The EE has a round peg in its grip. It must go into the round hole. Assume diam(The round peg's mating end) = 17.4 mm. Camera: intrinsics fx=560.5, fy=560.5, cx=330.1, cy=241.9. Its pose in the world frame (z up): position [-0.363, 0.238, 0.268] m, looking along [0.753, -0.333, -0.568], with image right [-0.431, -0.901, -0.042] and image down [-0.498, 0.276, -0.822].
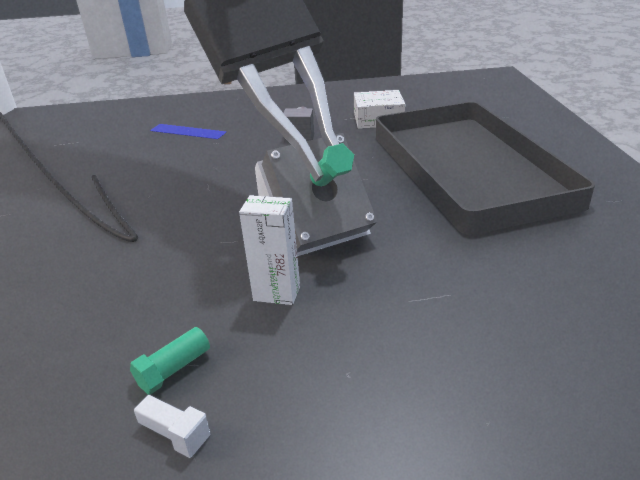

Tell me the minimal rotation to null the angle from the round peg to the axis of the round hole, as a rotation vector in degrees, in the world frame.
[-1, 6, -1]

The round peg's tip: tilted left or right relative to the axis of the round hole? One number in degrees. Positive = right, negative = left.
-3.6

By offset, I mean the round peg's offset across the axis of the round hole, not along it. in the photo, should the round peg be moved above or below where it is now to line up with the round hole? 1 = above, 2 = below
2

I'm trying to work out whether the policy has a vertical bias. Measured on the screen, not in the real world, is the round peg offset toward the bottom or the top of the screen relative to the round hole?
Top

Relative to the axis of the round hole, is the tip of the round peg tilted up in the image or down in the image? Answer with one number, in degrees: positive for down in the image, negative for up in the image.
-5.6

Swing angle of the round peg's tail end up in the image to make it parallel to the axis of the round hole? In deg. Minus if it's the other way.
5.6

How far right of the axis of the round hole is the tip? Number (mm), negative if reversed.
-5.0

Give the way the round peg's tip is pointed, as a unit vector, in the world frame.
[0.76, 0.02, -0.65]
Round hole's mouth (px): (324, 188)
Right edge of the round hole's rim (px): (337, 189)
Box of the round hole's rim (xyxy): [311, 176, 337, 201]
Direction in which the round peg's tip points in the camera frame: [-0.32, 0.16, 0.93]
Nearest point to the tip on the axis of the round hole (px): (326, 186)
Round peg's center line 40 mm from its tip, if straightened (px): (333, 155)
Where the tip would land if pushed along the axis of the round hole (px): (318, 177)
